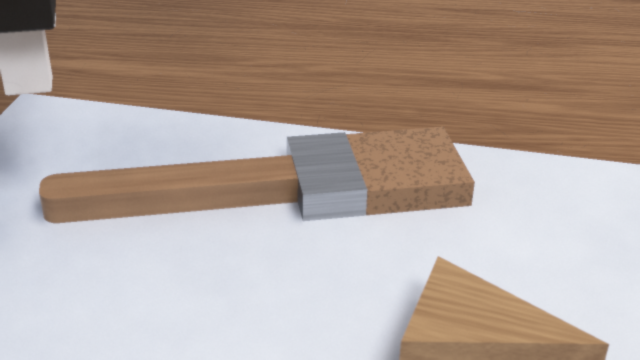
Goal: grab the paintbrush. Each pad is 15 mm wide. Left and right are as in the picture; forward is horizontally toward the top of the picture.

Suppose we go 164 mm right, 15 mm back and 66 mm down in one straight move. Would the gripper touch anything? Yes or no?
Yes
